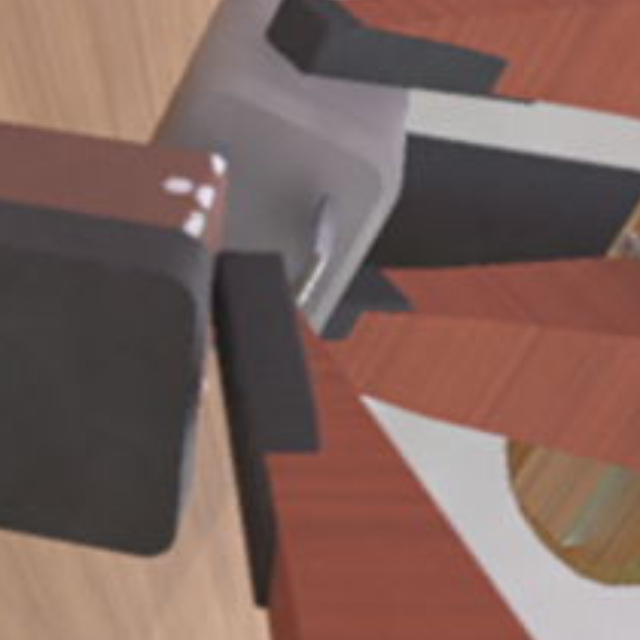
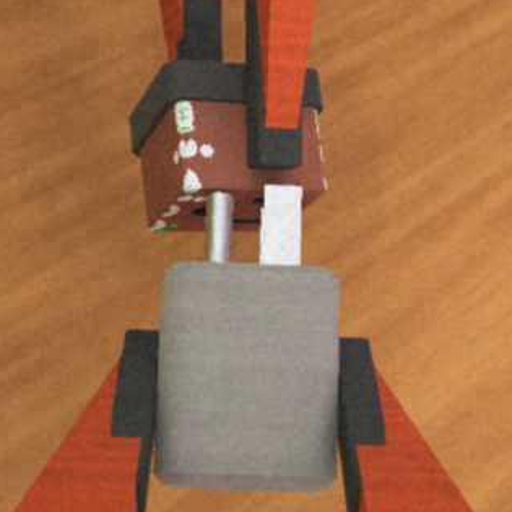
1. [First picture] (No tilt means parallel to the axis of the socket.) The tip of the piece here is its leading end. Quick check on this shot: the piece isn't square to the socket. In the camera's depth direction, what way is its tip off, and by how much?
Toward the camera, 8°
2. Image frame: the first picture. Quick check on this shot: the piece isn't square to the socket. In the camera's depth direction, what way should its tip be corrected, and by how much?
Away from the camera, 8°
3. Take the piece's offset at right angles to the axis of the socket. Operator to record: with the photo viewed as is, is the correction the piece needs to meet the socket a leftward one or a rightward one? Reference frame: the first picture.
Leftward
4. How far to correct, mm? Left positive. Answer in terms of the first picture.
14 mm
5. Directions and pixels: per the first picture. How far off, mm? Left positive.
-14 mm
